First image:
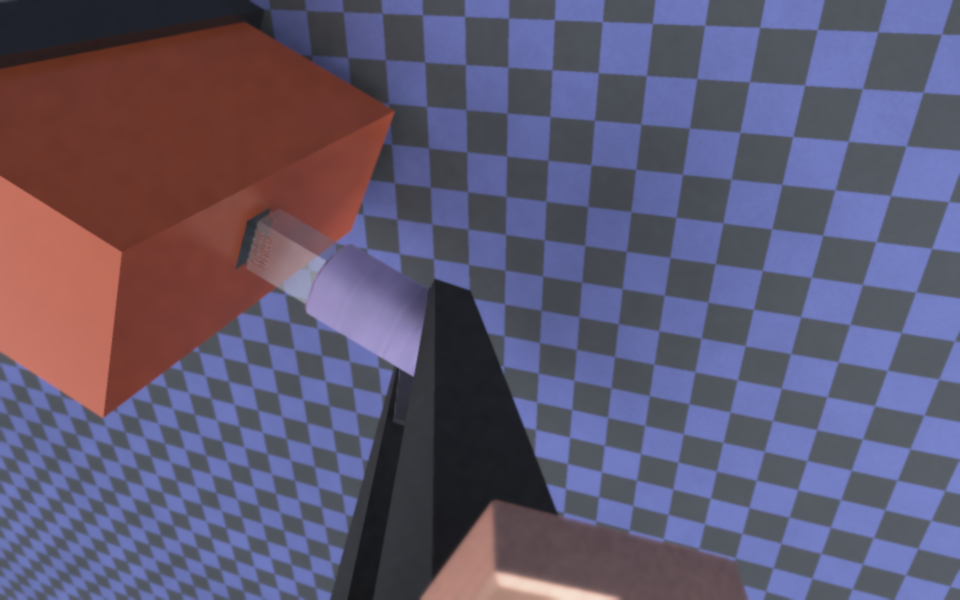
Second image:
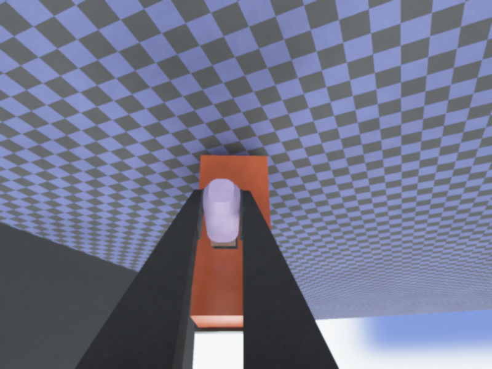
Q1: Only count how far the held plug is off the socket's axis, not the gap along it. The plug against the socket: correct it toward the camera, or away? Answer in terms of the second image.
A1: toward the camera
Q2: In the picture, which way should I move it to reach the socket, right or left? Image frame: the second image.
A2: right
